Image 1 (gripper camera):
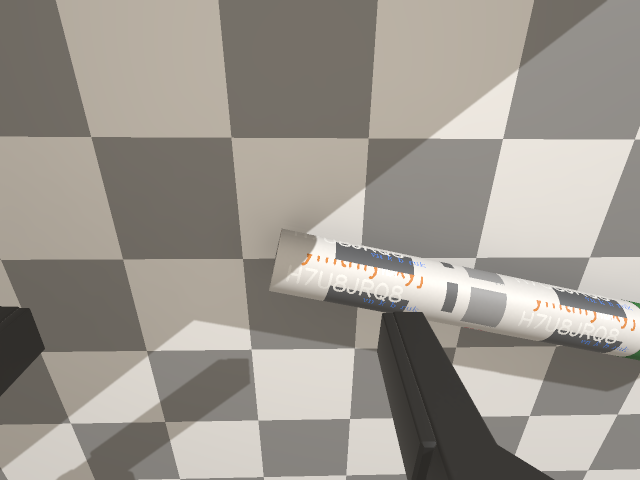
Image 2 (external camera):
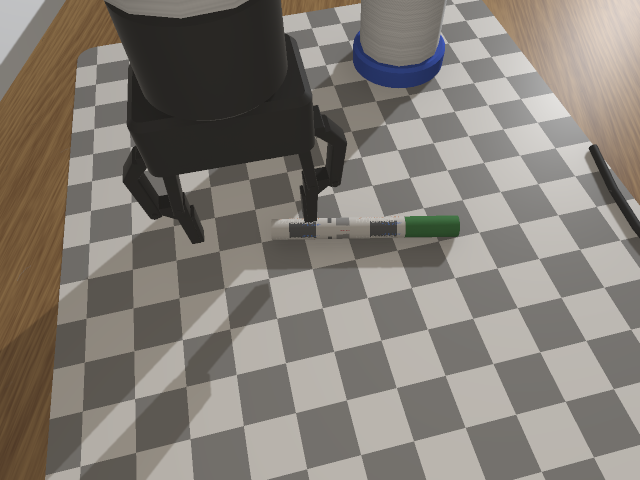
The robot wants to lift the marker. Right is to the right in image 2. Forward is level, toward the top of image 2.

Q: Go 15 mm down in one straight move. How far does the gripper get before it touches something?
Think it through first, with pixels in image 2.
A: Path of the gripper's tip: (254, 226) to (257, 238)
Height above the table: 26 mm to 11 mm
After 11 mm, a finger hits the marker at (306, 223).
Answer: About 11 mm
